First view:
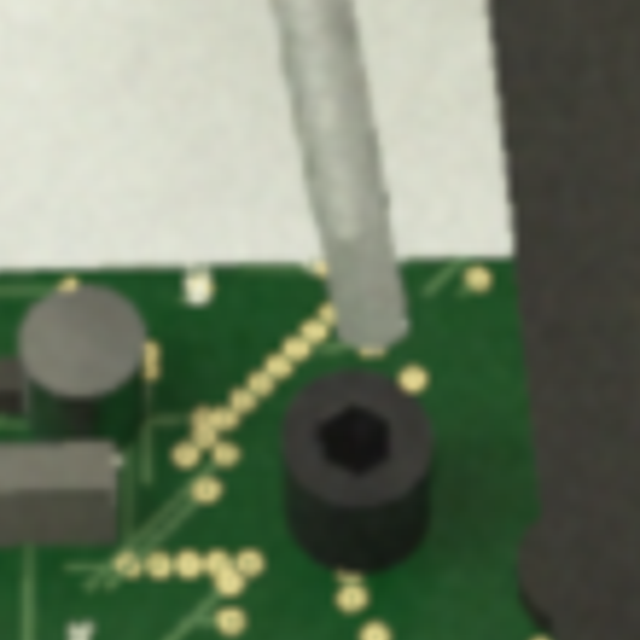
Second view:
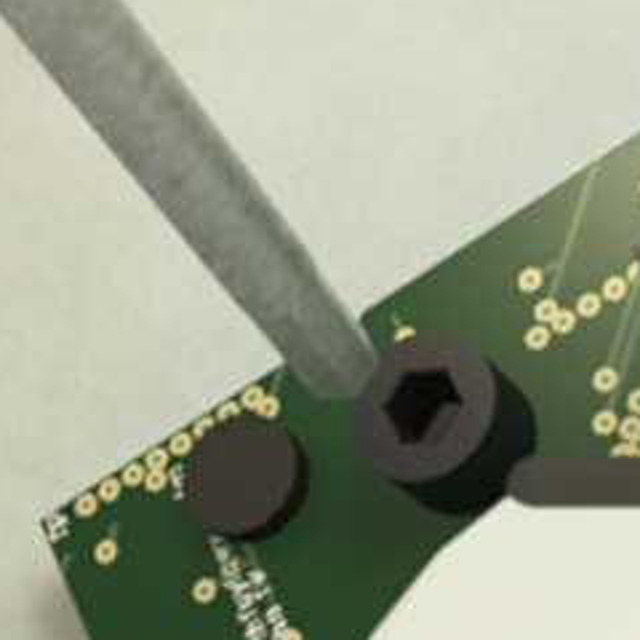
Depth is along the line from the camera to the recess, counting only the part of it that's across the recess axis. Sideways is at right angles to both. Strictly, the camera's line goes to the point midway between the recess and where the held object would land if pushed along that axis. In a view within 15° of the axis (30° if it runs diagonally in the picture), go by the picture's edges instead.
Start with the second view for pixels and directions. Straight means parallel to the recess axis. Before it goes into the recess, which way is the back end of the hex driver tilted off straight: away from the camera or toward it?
The back end is tilted 2° toward the camera.

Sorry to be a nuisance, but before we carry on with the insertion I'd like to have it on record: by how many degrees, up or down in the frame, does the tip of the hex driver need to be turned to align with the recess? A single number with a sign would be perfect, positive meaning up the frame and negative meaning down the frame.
+7°

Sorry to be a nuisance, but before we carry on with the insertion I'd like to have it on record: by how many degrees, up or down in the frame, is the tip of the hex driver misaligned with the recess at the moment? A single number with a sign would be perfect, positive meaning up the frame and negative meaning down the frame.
-7°

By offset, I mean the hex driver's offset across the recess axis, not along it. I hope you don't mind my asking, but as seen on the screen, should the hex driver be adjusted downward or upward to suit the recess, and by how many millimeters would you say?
Upward, 1.1 mm

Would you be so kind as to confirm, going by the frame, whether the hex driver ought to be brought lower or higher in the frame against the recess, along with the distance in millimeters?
Higher, 1.1 mm

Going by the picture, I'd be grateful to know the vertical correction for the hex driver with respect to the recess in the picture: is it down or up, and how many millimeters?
Up, 1.1 mm
